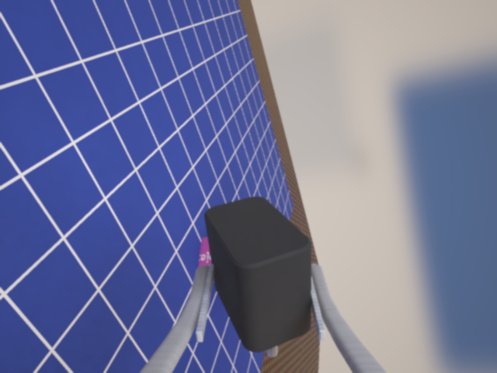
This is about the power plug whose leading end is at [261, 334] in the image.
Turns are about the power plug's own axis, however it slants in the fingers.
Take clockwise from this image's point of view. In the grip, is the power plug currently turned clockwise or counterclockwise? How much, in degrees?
counterclockwise, 23.4°
